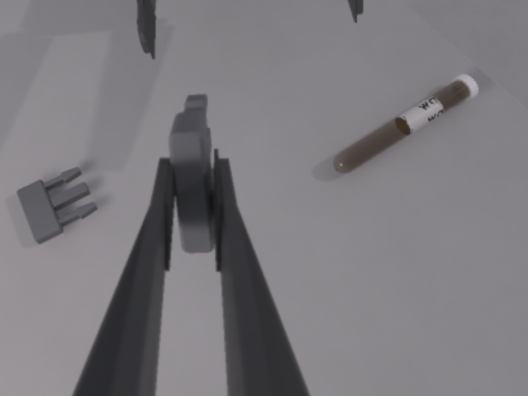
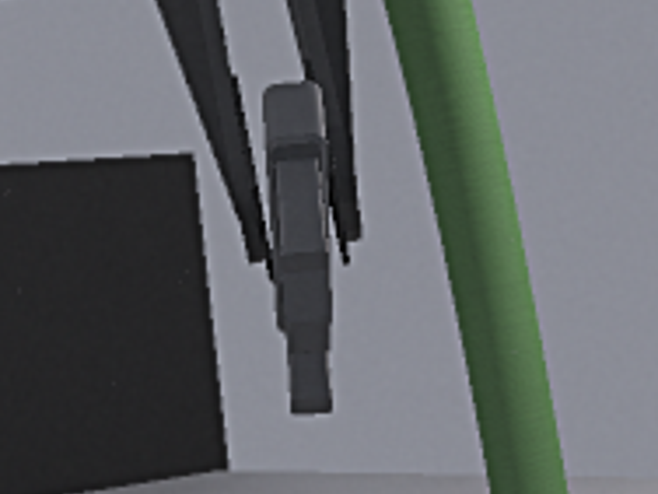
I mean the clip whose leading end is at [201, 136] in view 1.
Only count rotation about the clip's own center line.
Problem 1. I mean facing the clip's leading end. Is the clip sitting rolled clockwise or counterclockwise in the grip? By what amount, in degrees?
6 deg clockwise

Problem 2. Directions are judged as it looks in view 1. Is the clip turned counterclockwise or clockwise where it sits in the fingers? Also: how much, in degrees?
6 deg counterclockwise

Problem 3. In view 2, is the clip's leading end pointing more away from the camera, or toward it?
toward

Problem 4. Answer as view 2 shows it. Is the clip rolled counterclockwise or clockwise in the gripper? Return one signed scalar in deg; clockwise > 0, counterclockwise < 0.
6

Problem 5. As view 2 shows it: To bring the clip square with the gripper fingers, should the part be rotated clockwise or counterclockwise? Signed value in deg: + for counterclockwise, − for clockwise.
6
